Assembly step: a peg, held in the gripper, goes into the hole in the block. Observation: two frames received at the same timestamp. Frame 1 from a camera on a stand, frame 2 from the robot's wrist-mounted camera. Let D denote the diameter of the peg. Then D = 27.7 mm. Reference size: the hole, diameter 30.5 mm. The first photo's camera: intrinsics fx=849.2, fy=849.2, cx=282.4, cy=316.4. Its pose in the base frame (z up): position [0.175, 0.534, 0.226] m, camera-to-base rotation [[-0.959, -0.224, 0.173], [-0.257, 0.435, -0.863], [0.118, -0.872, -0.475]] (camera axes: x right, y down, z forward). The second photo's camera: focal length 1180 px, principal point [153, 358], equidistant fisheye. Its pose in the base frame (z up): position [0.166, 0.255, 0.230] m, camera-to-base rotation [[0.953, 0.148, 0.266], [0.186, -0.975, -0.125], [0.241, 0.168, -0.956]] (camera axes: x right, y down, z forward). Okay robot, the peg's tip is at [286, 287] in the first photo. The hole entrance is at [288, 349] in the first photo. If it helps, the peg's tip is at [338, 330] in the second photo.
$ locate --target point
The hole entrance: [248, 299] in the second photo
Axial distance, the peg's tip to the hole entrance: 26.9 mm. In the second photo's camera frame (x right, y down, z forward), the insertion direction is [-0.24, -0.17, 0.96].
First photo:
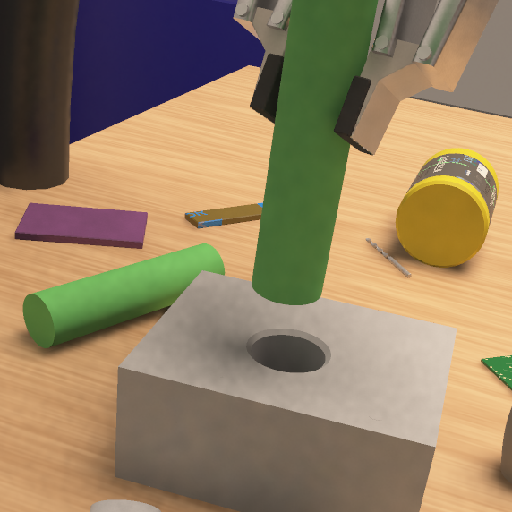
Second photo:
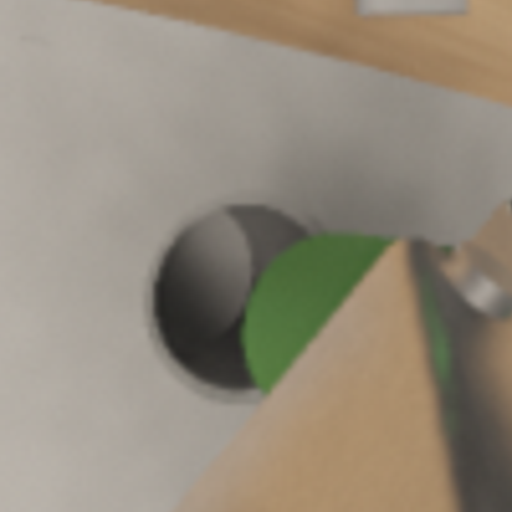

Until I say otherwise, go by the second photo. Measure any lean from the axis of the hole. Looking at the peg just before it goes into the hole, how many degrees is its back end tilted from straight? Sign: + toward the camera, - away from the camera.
+2°

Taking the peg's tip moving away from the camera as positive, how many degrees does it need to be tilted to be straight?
-2°

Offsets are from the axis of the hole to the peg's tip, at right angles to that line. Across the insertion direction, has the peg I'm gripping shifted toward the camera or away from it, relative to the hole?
It has shifted away from the camera.

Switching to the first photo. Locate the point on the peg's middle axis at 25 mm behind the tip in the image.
[296, 229]

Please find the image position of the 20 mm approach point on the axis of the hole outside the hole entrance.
[295, 306]

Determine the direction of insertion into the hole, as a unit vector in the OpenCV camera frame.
[-0.12, 0.87, 0.47]

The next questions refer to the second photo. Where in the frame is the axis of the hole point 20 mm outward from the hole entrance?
[292, 316]

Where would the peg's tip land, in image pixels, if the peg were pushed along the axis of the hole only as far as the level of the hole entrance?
[273, 306]

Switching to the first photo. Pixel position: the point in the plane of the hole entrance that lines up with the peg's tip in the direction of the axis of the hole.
[278, 346]
